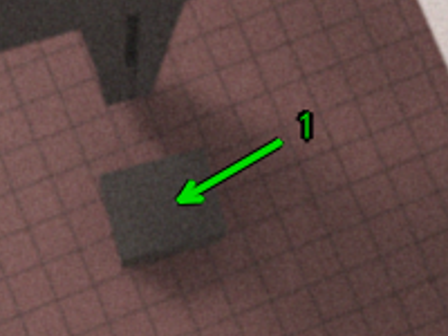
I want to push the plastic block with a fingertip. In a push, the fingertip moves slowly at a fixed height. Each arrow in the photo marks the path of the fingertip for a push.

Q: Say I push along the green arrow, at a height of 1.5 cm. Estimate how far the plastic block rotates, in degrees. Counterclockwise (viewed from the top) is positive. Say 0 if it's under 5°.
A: 0
